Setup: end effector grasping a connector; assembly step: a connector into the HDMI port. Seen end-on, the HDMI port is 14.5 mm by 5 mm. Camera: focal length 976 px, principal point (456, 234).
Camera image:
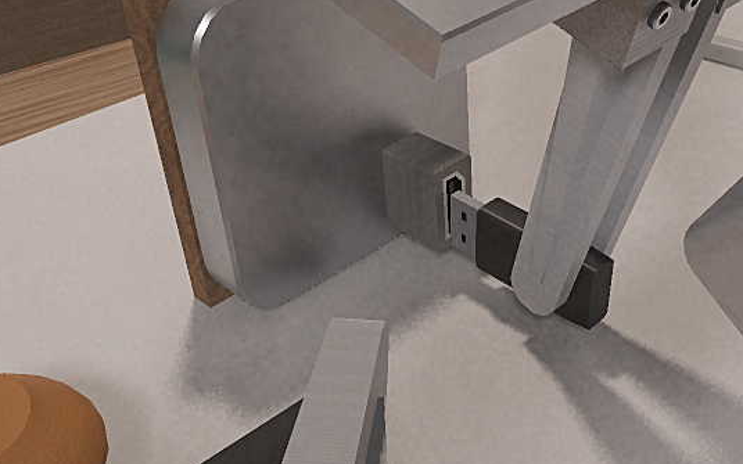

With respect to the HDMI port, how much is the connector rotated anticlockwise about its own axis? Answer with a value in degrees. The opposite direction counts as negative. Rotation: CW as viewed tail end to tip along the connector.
+1
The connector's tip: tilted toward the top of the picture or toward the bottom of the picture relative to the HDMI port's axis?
Up
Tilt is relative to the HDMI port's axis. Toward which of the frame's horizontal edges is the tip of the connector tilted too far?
Toward the top edge
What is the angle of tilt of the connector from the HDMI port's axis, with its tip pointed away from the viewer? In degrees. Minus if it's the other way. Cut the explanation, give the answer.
-3
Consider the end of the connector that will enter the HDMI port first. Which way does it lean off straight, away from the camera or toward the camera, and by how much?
Toward the camera, 3°
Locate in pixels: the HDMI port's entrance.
(454, 203)
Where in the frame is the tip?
(456, 215)
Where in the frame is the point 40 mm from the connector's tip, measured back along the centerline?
(599, 294)
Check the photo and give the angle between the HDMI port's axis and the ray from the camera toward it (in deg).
53°
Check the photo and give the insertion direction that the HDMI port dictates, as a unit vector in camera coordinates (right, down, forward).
[-0.72, -0.37, 0.58]
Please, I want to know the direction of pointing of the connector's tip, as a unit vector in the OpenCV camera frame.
[-0.73, -0.42, 0.54]
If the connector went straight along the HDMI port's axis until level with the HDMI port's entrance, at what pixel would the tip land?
(447, 210)
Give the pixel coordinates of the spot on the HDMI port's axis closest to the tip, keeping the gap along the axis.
(464, 208)
